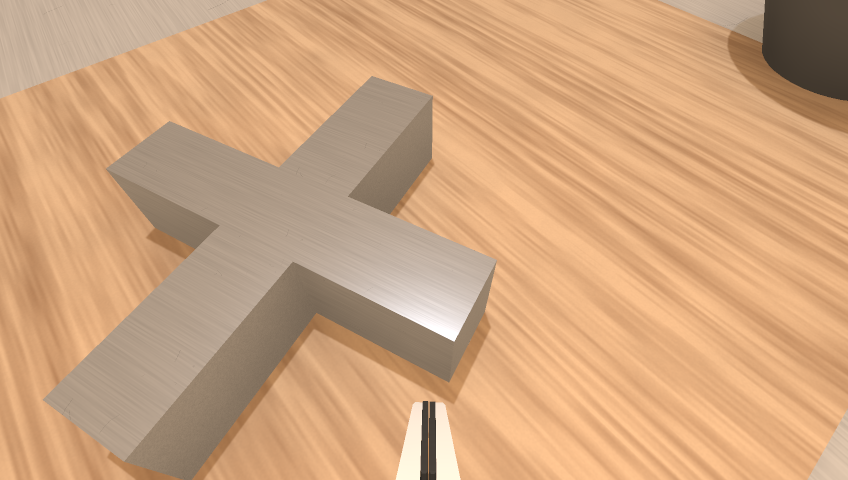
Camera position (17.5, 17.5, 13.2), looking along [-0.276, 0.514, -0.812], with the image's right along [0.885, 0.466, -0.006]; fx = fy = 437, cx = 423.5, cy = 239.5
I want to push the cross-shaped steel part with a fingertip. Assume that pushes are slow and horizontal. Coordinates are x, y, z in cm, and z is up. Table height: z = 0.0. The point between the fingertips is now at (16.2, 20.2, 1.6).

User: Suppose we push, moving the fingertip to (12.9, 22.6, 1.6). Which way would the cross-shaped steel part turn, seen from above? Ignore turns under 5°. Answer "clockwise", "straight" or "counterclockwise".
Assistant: counterclockwise

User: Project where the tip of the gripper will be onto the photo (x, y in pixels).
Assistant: (371, 286)

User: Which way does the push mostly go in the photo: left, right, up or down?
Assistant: up

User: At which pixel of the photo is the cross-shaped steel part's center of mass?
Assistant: (297, 241)

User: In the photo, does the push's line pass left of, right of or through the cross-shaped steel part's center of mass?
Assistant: Right of it

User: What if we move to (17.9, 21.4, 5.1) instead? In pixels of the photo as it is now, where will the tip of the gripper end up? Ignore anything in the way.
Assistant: (541, 345)
